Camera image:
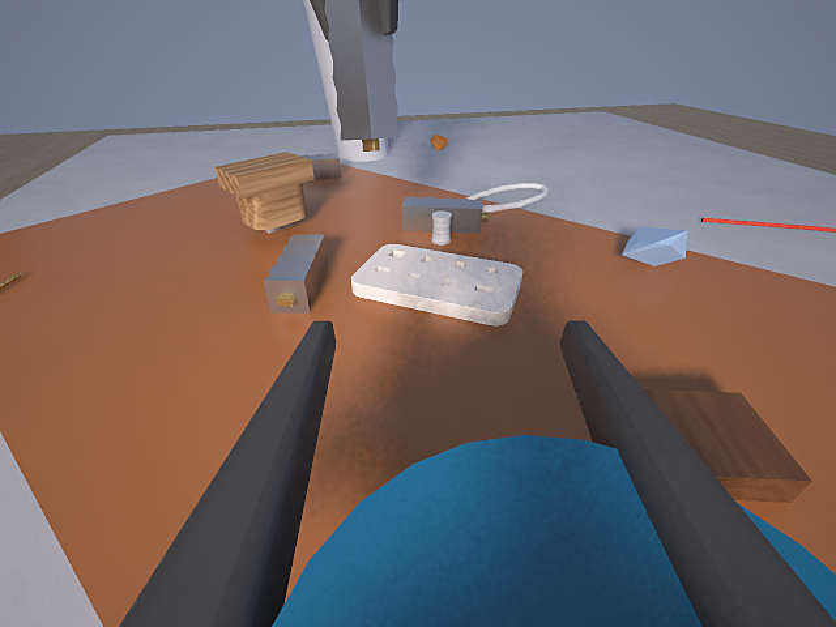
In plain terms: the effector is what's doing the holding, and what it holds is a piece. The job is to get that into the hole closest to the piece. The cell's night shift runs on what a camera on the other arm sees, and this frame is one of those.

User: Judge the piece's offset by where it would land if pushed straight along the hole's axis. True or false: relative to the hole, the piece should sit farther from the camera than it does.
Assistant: True

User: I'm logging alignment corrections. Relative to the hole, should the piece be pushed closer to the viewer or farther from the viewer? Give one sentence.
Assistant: It should be pushed farther from the viewer.

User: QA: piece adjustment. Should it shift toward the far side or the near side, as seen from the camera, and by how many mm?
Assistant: Far side, 4.6 mm

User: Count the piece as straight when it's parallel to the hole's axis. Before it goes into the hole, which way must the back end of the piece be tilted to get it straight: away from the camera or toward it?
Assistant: The back end must be tilted 11° toward the camera.

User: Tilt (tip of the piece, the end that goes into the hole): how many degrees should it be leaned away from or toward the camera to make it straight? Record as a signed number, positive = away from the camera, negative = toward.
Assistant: 11°

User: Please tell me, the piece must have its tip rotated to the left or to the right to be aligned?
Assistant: To the left.

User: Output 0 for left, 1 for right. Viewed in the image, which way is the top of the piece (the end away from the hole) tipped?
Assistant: 0

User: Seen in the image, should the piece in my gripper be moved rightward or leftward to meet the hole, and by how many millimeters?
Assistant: Rightward, 2.1 mm
